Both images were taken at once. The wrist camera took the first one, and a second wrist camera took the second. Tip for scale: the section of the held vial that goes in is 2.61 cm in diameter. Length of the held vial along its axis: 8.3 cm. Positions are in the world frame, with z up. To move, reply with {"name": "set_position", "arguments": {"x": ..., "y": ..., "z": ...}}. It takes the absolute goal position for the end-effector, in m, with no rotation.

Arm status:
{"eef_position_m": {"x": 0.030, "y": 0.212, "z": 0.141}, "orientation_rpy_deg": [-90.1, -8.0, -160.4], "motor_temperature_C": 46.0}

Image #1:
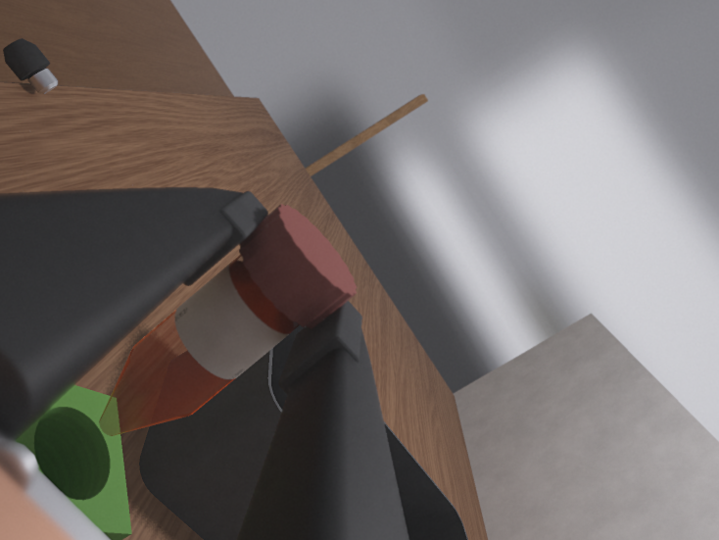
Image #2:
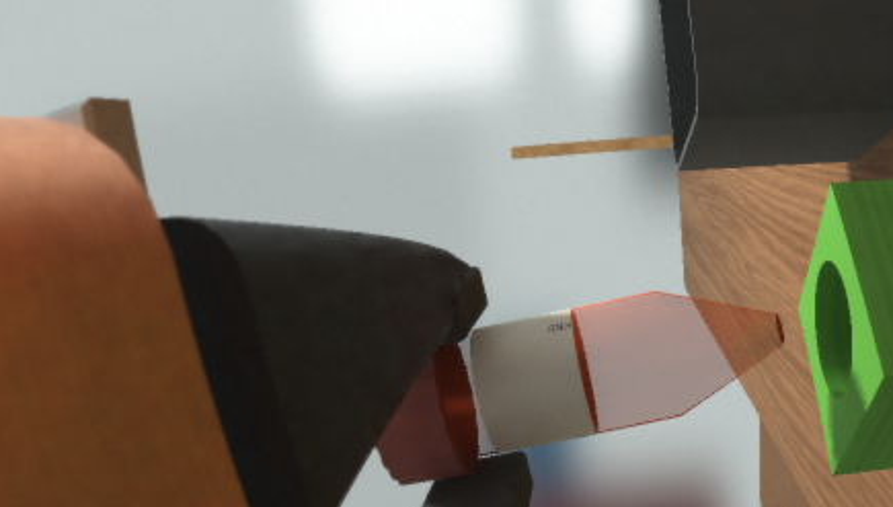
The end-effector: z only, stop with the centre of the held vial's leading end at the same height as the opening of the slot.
{"name": "set_position", "arguments": {"x": 0.030, "y": 0.212, "z": 0.131}}
